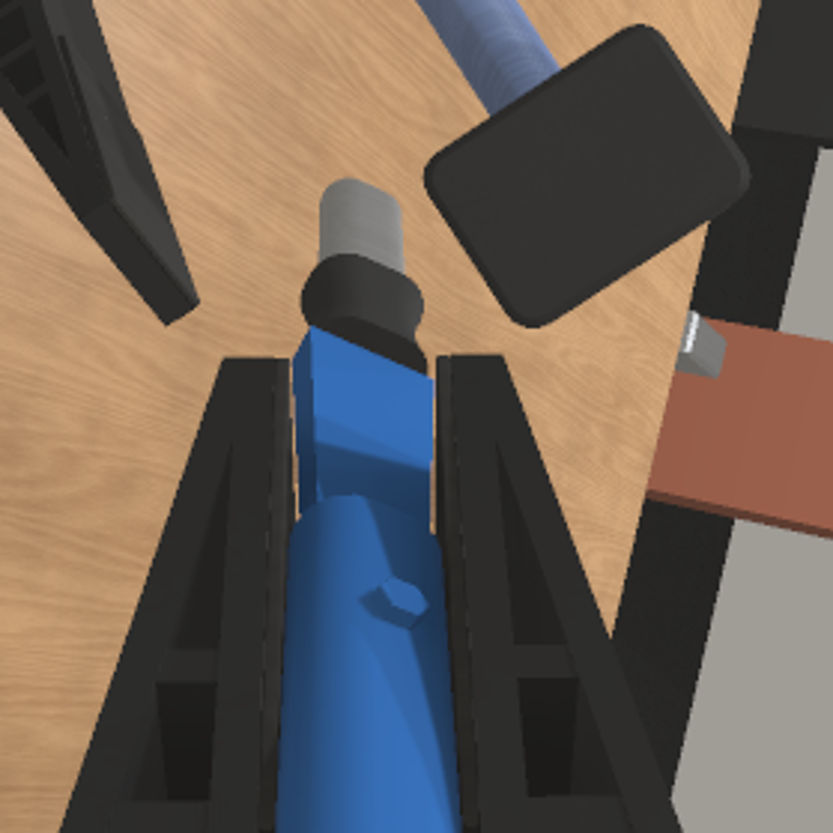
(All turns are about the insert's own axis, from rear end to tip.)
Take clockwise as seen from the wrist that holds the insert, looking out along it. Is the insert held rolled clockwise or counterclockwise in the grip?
Clockwise
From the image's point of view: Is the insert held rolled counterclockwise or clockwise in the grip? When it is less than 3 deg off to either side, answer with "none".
Clockwise
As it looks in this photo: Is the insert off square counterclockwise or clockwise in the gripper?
Clockwise
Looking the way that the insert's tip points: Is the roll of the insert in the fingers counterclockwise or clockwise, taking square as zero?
Clockwise
